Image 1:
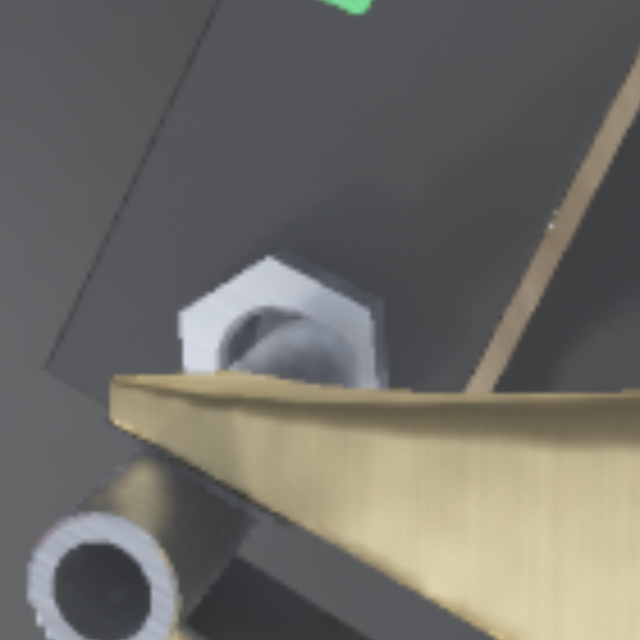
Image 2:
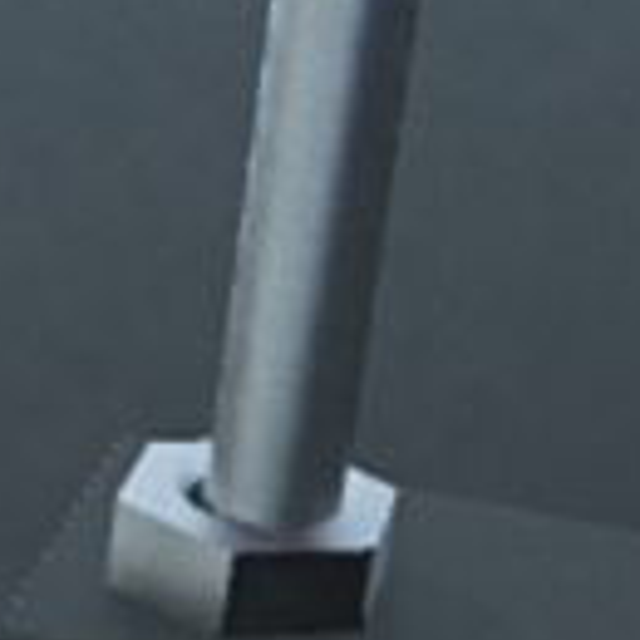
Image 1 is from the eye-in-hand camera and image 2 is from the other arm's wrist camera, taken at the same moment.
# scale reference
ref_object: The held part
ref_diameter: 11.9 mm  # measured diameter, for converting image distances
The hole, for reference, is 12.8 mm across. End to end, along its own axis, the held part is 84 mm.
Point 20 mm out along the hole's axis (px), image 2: (293, 281)
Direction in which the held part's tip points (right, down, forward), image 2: [-0.18, 0.93, 0.31]
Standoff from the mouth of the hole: 1 mm
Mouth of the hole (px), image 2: (260, 493)
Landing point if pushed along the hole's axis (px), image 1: (309, 369)
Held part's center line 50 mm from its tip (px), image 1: (205, 480)
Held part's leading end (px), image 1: (307, 371)
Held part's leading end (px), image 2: (274, 497)
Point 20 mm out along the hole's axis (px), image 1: (240, 402)
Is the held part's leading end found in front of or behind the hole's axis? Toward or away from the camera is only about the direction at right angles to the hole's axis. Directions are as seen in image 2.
In front
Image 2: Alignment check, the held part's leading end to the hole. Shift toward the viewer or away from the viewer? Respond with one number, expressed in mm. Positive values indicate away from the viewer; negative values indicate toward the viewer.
3
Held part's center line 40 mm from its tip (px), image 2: (338, 56)
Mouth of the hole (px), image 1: (277, 367)
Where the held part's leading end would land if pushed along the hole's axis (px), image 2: (271, 511)
